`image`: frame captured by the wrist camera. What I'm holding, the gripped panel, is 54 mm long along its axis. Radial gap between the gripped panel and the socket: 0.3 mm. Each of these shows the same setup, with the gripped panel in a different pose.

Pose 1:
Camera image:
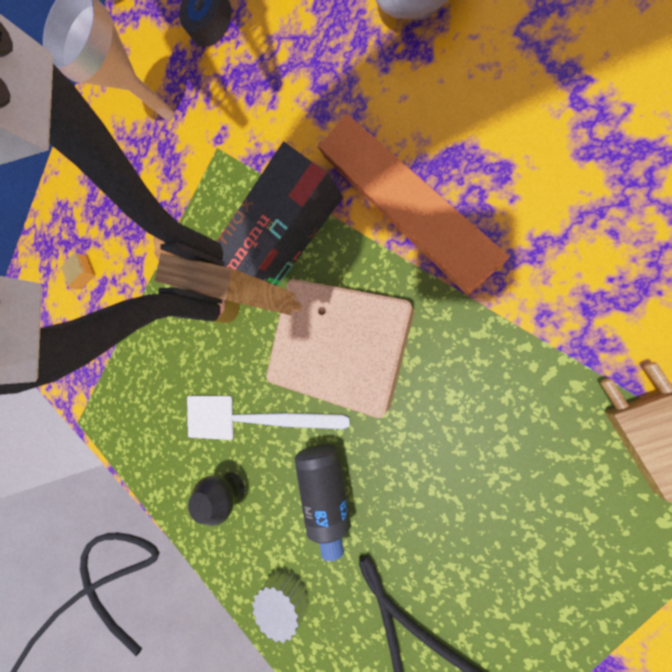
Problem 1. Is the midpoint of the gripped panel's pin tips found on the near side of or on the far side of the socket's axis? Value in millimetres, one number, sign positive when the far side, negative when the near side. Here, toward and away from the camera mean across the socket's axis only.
-2.2

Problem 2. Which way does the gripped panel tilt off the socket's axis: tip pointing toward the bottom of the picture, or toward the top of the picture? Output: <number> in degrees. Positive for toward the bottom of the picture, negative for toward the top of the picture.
0

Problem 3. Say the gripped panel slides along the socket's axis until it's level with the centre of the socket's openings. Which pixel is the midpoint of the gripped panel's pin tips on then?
(310, 311)

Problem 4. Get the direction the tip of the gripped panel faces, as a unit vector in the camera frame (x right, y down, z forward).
[0.33, 0.02, 0.94]

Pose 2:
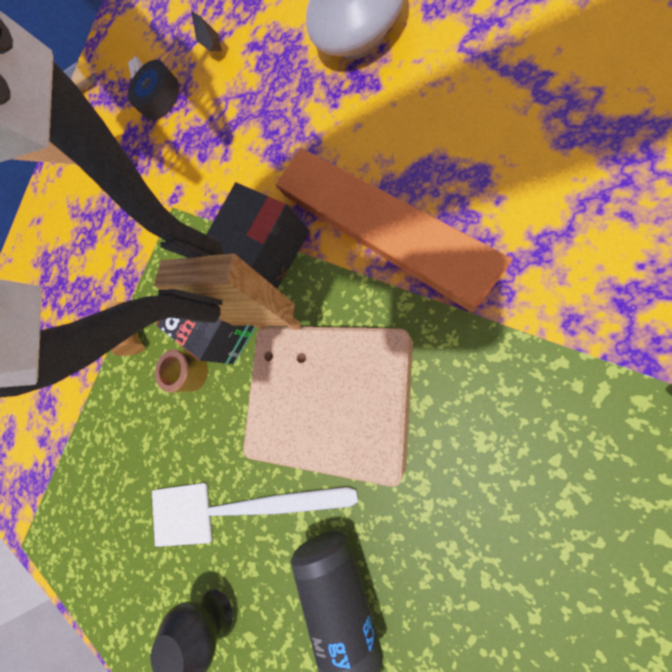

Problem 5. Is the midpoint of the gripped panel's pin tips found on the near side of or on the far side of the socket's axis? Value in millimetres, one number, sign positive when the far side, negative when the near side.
5.1

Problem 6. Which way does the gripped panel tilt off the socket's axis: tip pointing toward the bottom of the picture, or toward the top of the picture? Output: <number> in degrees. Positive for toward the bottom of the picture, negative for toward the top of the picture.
7

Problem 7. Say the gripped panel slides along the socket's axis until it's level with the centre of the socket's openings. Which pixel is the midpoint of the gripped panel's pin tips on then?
(284, 327)

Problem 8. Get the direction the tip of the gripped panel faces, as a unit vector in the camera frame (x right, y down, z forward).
[0.32, 0.26, 0.91]

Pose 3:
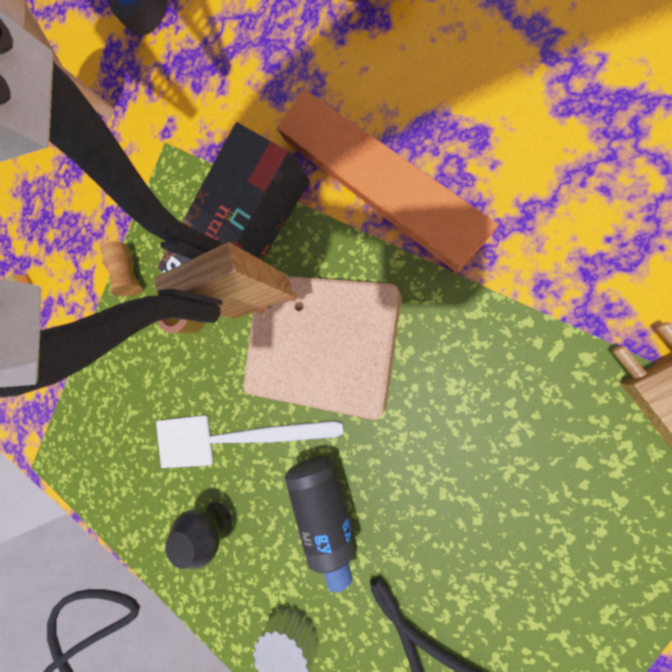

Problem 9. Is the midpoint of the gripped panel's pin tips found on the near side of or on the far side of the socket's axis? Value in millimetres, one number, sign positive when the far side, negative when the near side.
-2.6

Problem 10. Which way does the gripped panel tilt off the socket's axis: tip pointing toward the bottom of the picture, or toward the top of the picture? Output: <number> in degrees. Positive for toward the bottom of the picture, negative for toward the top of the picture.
1

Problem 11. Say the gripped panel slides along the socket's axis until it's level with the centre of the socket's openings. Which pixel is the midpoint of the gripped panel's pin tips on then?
(287, 306)

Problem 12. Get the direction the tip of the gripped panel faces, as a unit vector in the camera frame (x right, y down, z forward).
[0.29, 0.03, 0.96]

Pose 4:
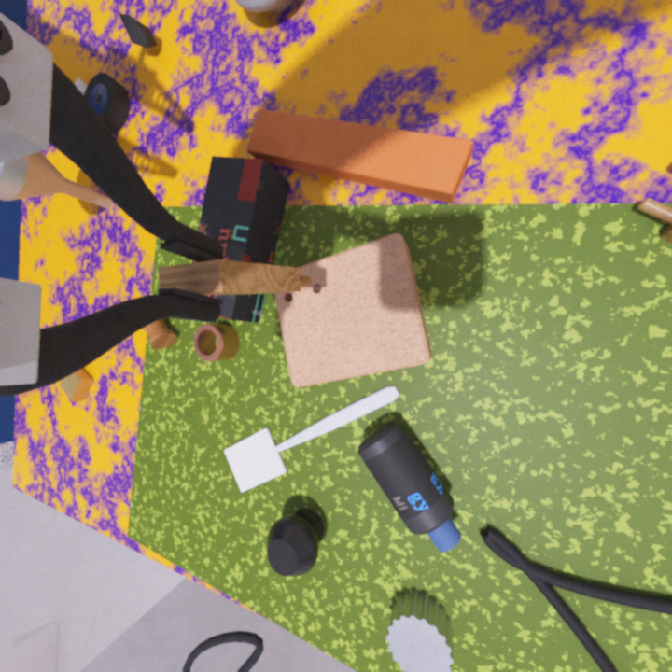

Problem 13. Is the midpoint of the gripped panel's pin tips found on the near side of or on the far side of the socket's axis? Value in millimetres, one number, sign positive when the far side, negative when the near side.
-5.5

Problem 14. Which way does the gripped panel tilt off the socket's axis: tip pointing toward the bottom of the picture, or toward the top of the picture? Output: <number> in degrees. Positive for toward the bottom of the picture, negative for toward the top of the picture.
-11

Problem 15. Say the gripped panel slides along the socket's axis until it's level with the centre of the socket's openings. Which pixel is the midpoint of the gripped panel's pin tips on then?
(313, 289)

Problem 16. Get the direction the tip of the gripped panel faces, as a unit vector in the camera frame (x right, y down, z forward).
[0.47, -0.17, 0.87]

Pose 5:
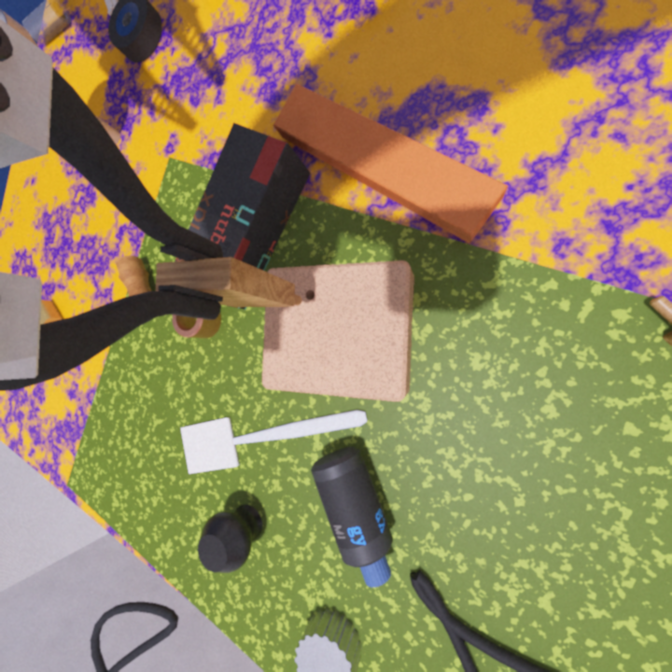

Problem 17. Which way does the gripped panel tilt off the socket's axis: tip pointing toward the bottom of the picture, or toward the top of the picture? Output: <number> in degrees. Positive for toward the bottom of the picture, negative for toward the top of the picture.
-1

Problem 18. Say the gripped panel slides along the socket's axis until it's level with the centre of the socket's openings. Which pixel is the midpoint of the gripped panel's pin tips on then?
(292, 304)

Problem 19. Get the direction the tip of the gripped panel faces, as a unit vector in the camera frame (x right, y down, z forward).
[0.33, 0.01, 0.94]
